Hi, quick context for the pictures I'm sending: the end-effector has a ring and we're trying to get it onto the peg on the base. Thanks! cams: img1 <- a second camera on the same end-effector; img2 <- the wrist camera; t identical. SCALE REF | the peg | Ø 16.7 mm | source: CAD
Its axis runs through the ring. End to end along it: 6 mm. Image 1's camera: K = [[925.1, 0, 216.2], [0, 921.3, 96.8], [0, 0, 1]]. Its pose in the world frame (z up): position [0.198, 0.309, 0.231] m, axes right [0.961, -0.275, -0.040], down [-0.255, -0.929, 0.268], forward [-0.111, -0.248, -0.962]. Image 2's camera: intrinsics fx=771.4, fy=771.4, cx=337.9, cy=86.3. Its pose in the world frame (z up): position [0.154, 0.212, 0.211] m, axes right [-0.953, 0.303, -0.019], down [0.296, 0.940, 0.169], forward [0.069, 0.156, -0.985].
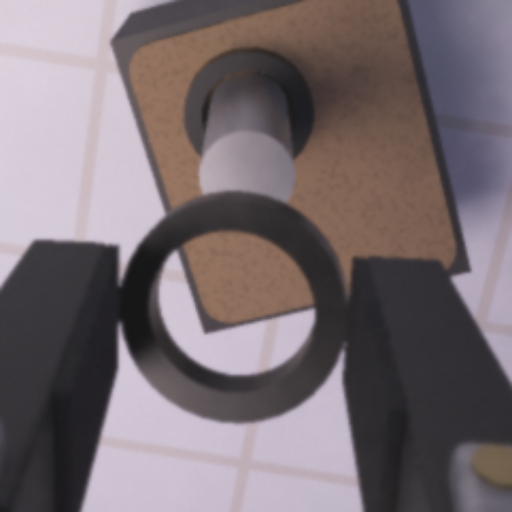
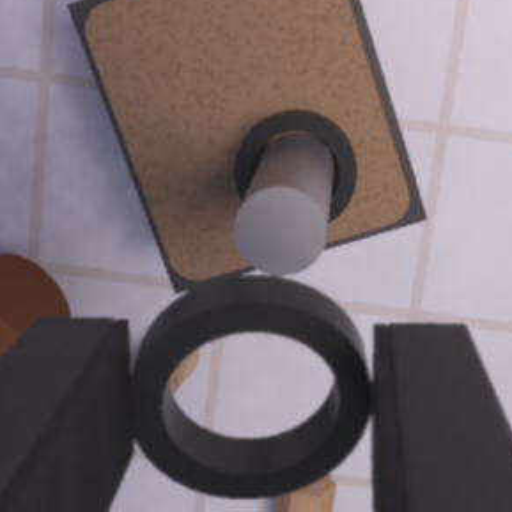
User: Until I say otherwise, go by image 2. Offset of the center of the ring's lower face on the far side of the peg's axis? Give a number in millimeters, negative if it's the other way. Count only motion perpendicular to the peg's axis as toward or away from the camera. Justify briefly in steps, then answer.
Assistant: Image 2: leading end at (252, 372), peg at (280, 231)
Image 1: leading end at (236, 298), peg at (247, 176)
Let g be the gap along the axis, d the offset away from image 2's camera, and s the offset to the right in image 2
s ≈ 1.1 mm
In image 2 it looks 16.9 mm out along the axis: 0.36 g + 0.93 d - 0.01 s = 16.9
In image 1 it looks 15.3 mm out along the axis: 0.35 g - 0.9 d - 0.24 s = 15.3
Solving: g = 45.7 mm, d = 0.5 mm
Answer: +0.5
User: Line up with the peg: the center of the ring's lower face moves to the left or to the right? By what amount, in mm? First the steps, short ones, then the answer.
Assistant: Leading end at (252, 372), peg at (280, 231)
Gap along the axis ≈ 45.7 mm
Pushed straight on, it lands at (285, 235)
Its miss has a component of 6.0 px to the right
Scale that way ≈ 5.6 px/mm
Offset = 6.0 / 5.6 = 1.1 mm
Answer: left, 1.1 mm
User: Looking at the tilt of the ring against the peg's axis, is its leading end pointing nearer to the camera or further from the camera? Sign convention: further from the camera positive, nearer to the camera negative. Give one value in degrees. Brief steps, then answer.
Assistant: Leading end at (252, 372)
10 mm back along its center line: (251, 435)
If it were straight, that would be at (240, 422)
The difference has a component of 11.7 px further from the camera
At about 8.42 px/mm, that's 11.7 / 8.42 = 1.4 mm
Its back end leans asin(1.4 / 10) = 8° that way, so its leading end points nearer to the camera
Answer: -8
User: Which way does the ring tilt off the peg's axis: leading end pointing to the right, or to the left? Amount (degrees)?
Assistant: left, 9°
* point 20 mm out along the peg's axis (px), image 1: (246, 222)
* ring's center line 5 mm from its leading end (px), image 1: (231, 311)
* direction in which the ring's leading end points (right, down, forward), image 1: [0.15, -0.09, 0.98]
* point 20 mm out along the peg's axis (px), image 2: (268, 278)
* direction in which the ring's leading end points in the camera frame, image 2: [-0.09, -0.33, 0.94]
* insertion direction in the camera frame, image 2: [0.02, -0.17, 0.99]
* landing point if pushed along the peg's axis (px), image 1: (241, 172)
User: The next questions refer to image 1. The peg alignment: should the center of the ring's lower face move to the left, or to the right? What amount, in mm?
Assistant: right, 0.9 mm
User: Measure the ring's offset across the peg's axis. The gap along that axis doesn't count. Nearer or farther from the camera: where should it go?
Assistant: farther
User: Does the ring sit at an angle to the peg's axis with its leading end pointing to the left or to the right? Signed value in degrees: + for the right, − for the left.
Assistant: +6
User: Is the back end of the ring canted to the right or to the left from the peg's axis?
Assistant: left
